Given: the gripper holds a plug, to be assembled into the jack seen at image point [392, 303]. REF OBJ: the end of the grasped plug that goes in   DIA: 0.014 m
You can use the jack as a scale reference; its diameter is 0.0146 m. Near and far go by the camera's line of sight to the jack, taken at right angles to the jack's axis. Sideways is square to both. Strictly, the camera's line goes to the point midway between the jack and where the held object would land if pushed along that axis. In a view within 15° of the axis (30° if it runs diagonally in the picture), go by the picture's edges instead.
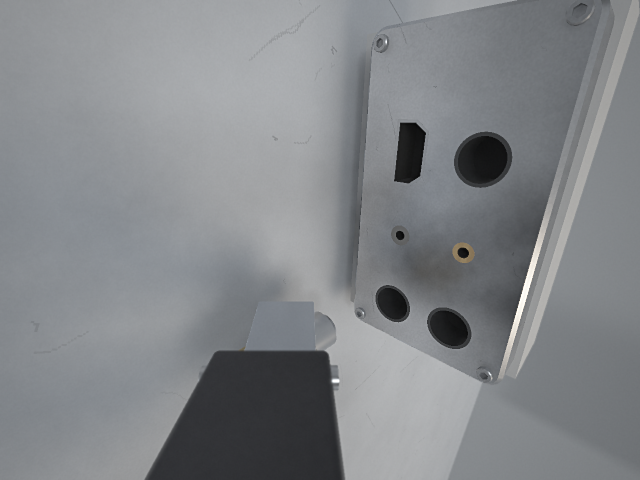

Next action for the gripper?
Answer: Swing the plug's back end 8° nearer to the camera, pivoting on its tip. Move the plug 6.9 mm toward the bottom of the picture and 6.7 mm nearer to the camera. Then slide it straight in.

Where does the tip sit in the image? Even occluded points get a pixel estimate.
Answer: [327, 325]

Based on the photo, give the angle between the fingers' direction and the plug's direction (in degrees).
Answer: 51

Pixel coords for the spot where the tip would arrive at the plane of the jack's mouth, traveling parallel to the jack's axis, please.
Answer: [373, 296]

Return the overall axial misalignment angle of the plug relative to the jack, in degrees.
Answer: 8
